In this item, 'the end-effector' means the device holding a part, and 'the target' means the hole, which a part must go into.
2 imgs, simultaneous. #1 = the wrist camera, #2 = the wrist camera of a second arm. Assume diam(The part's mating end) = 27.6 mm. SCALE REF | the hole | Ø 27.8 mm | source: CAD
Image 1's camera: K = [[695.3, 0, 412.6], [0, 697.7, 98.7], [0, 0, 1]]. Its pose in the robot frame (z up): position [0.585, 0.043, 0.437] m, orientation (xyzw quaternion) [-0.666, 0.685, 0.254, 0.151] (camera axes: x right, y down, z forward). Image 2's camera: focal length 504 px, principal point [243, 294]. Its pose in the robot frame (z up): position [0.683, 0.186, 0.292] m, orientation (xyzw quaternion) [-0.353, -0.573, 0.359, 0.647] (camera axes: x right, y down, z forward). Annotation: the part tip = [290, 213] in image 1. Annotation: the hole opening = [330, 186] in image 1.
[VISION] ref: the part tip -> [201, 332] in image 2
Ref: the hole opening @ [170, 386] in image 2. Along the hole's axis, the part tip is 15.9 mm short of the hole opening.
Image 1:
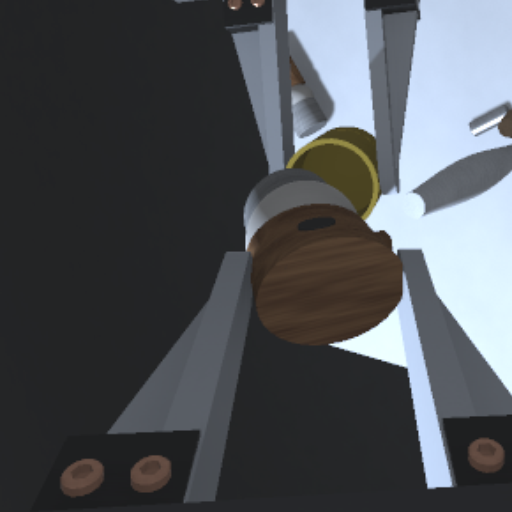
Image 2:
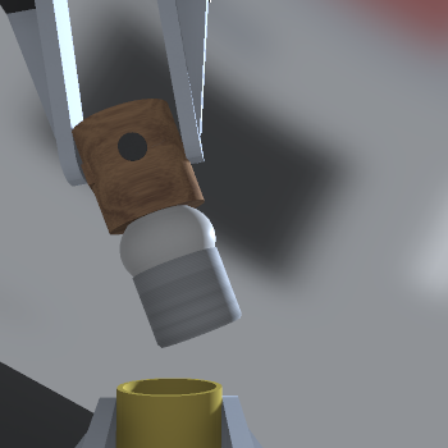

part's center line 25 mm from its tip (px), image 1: [302, 234]
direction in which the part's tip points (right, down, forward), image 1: [-0.29, -0.07, 0.95]
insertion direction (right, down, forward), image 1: [0.08, -0.08, 0.99]
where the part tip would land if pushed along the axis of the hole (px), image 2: [200, 383]
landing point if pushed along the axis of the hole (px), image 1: [303, 200]

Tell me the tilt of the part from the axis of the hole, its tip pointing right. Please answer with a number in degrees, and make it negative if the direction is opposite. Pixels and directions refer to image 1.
-21

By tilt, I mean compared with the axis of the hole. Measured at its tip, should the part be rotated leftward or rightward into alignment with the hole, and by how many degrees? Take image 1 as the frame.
Rightward, 21°

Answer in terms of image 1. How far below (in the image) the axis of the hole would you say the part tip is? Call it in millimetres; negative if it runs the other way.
+4.7

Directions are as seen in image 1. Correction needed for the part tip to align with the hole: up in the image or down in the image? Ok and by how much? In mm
4.7 mm up

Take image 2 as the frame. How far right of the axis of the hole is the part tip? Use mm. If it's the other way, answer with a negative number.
+9.2

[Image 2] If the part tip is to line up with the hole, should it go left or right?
left

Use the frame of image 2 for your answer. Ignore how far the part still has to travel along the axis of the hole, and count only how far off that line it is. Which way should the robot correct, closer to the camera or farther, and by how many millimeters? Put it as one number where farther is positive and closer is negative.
-3.9 mm
